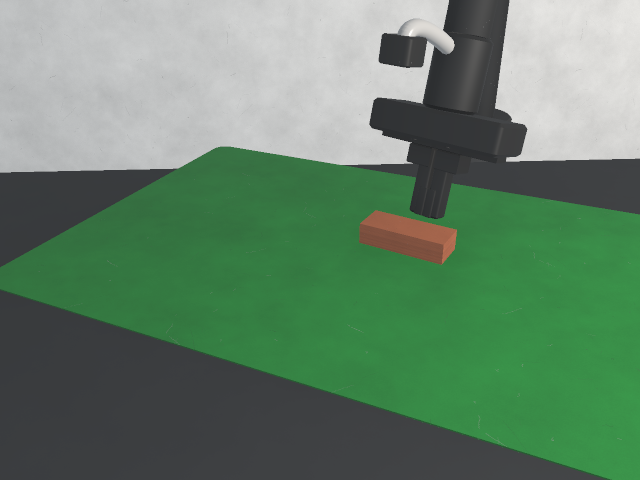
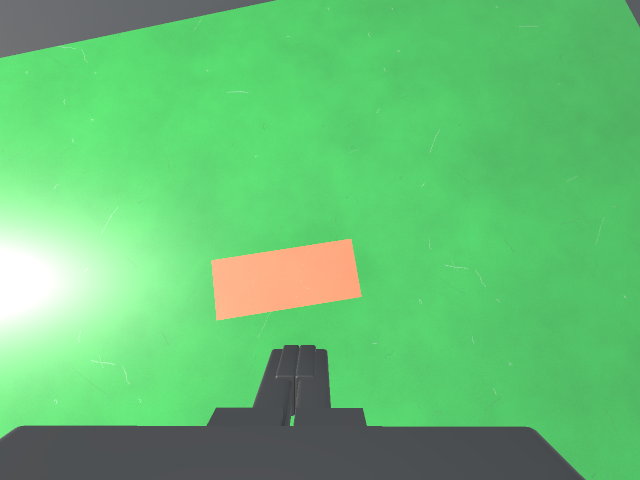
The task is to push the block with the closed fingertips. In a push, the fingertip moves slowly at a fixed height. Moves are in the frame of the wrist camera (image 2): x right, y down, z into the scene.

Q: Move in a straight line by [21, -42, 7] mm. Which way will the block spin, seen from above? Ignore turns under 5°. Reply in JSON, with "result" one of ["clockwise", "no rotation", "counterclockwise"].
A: {"result": "counterclockwise"}

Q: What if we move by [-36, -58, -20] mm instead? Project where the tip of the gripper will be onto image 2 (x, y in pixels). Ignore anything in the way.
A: [220, 260]

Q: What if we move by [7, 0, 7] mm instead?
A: [313, 355]

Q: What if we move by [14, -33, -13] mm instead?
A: [324, 308]

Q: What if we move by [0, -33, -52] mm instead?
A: [287, 342]
